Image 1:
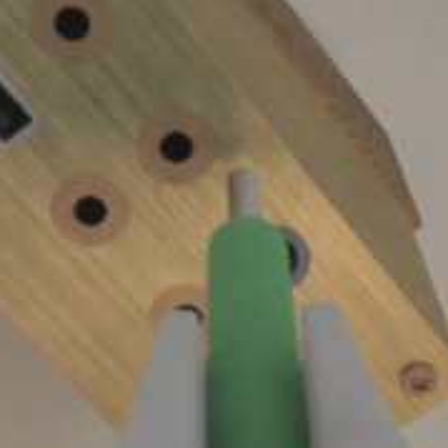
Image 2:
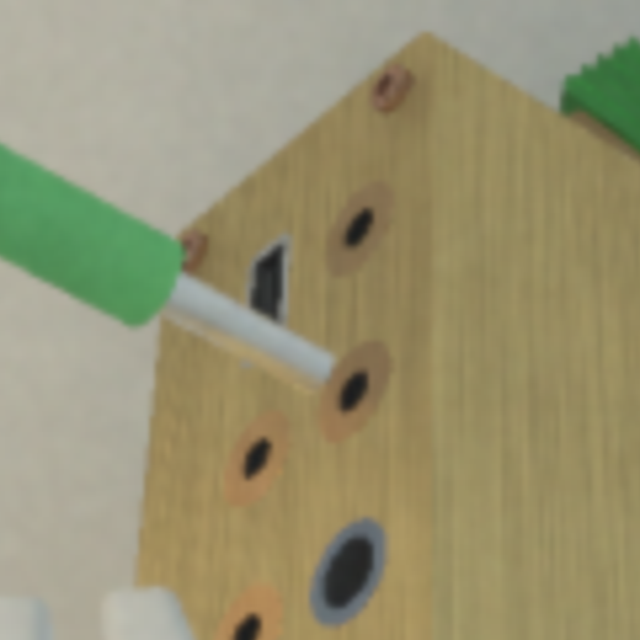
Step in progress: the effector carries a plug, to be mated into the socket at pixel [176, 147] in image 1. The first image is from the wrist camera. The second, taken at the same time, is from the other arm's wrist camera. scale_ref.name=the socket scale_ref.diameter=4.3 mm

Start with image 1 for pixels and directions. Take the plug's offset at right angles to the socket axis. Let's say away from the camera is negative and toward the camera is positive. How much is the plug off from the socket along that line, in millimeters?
-1.1 mm
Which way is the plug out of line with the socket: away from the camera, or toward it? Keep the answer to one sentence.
It is out of line away from the camera.
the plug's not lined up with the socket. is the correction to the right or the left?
to the left
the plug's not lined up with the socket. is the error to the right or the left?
to the right
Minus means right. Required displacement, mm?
7.9 mm
